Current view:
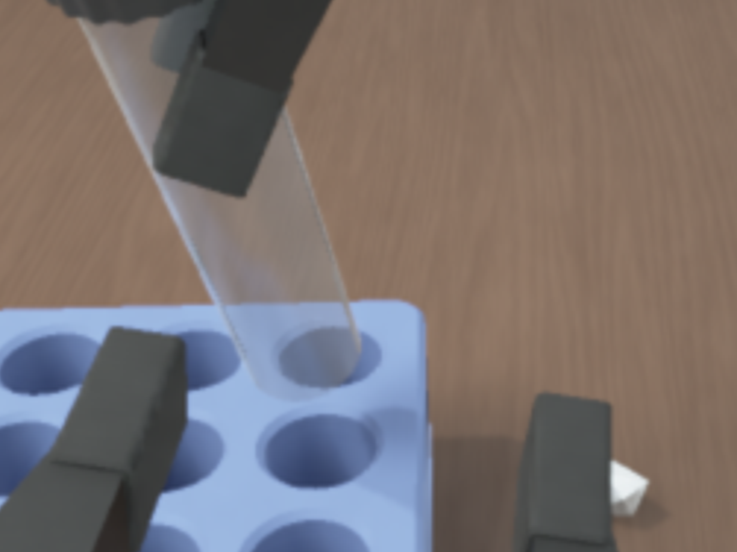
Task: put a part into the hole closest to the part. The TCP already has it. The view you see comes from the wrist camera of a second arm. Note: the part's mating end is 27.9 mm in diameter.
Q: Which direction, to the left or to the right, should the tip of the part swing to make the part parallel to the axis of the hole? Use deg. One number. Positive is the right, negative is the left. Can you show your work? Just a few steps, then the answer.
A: Tip at (304, 353)
50 mm back along its center line: (251, 220)
If it were straight, that would be at (282, 169)
The difference has a component of 36.2 px to the left
At about 4.81 px/mm, that's 36.2 / 4.81 = 7.5 mm
Its top leans asin(7.5 / 50) = 9° that way, so its tip points to the right
So: -9
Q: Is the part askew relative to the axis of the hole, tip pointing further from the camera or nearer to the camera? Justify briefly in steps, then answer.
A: If it were straight, the part would be seen about 53° from end-on
It's seen about 36° from end-on
Its top leans 53 - 36 = 17° nearer to the camera, so its tip points further from the camera
So: Further
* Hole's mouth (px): (319, 444)
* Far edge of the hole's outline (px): (315, 408)
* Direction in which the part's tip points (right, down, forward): [0.11, 0.55, 0.83]
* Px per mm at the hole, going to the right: 4.0
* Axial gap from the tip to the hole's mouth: 29.4 mm
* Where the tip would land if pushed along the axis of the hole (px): (315, 445)
